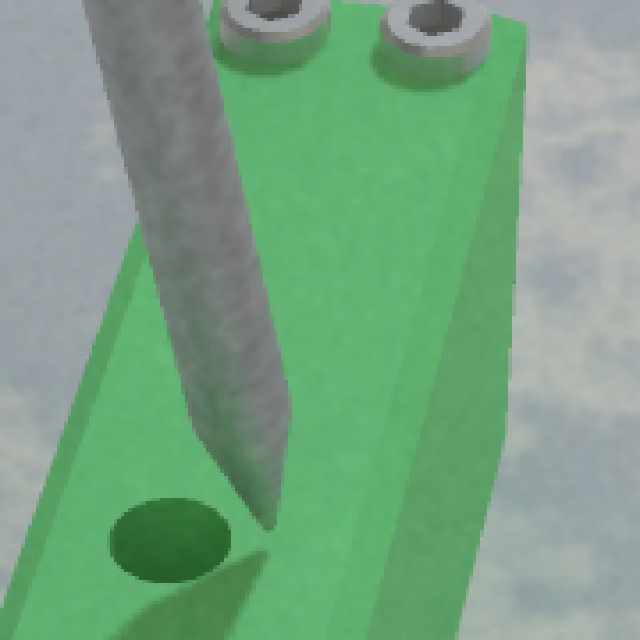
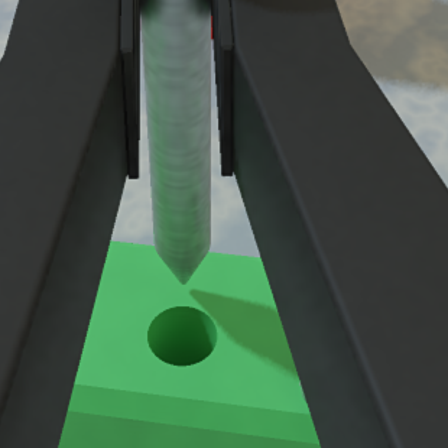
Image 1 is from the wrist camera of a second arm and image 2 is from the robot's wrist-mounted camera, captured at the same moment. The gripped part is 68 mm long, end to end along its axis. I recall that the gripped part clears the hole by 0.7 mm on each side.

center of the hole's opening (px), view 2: (182, 335)
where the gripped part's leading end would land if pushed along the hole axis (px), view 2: (183, 288)
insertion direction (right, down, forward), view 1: [0.07, 0.59, 0.80]
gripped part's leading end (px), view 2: (183, 280)

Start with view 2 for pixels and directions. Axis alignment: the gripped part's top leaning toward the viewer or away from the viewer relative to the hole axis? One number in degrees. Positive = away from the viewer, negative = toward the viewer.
-9.5
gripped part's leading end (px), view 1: (269, 526)

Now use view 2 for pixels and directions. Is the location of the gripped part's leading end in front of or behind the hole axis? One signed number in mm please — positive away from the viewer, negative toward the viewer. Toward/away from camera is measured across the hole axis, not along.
5.5
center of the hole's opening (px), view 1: (170, 540)
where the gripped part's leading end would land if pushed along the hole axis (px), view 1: (269, 543)
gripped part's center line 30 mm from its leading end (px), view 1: (158, 69)
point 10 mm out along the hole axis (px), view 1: (163, 399)
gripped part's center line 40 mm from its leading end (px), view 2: (176, 41)
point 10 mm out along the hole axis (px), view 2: (179, 272)
